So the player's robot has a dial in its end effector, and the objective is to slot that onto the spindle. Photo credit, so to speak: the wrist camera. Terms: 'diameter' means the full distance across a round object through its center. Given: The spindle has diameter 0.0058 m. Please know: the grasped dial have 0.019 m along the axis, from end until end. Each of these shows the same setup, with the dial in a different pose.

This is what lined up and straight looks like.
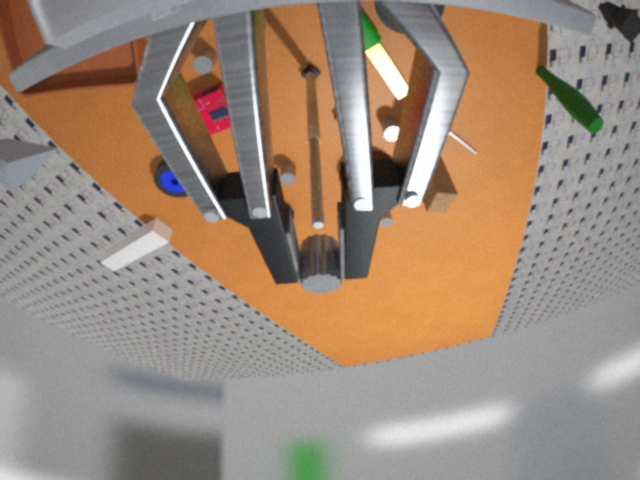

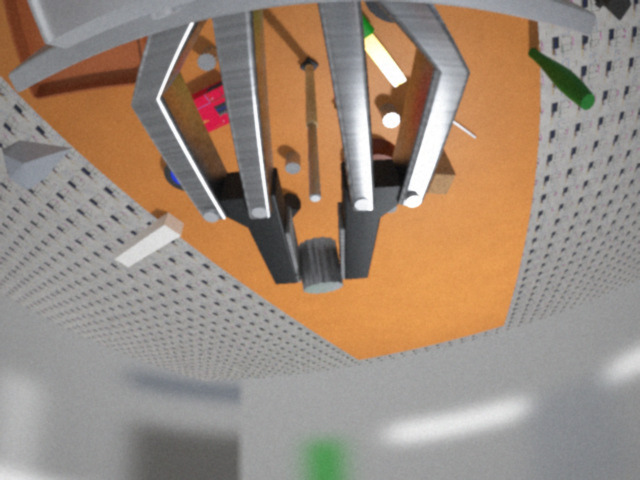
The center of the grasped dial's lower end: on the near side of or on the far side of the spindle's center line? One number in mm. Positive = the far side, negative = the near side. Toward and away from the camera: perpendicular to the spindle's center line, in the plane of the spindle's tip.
-2.5

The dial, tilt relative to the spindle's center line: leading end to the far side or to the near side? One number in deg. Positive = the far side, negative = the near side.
-12

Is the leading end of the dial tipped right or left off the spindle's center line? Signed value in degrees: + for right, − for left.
-6

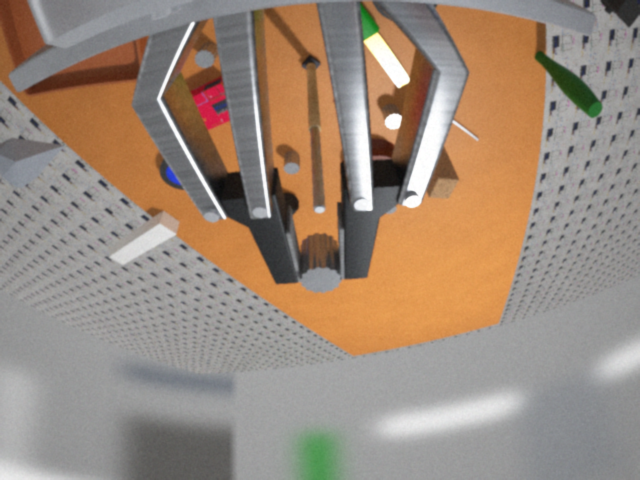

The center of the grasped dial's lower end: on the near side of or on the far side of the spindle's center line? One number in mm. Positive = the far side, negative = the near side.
1.8

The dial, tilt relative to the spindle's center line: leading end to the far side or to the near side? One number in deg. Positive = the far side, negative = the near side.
11

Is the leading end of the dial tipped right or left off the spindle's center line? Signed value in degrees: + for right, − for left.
0
